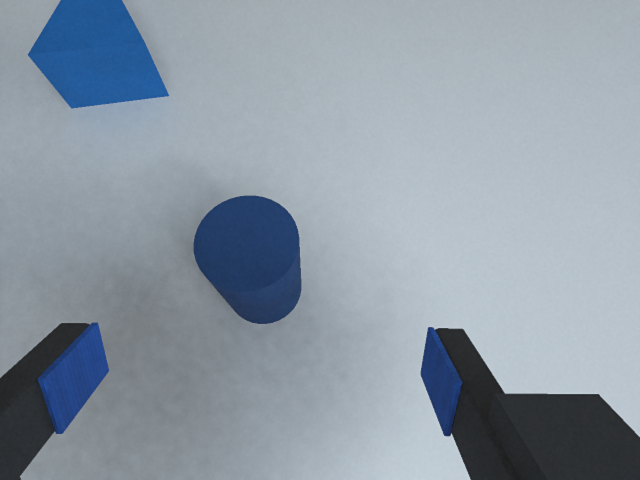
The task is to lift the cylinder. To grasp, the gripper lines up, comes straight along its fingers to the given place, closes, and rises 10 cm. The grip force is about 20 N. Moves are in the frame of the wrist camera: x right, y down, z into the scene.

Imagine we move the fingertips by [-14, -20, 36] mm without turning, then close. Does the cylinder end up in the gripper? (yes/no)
yes
